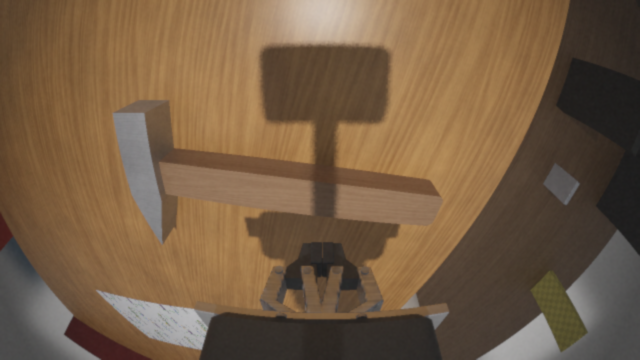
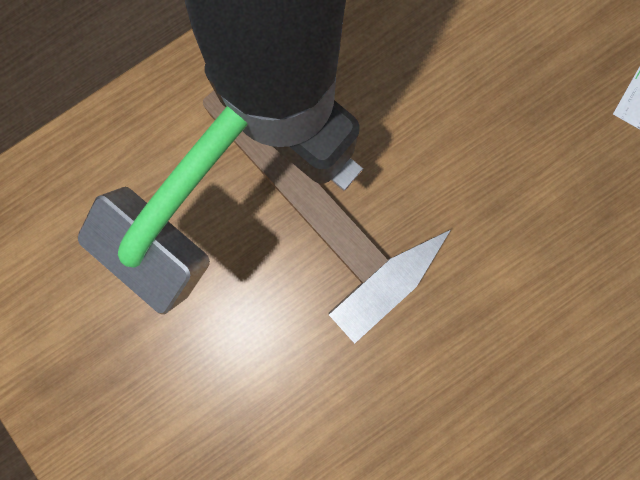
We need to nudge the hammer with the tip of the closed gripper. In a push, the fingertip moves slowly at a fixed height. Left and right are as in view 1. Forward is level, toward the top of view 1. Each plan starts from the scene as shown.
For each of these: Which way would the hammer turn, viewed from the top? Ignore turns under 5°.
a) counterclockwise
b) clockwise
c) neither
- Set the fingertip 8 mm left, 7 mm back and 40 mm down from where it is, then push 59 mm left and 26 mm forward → a
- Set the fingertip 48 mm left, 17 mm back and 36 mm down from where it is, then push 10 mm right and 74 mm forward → a
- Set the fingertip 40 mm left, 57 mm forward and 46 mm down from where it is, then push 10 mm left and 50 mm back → b
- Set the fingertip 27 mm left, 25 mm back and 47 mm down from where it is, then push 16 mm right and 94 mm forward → a
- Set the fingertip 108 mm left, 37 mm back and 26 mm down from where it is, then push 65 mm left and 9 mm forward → b
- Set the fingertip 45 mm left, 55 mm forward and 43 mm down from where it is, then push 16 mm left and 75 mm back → b
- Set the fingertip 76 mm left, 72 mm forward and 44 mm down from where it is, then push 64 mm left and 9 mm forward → a
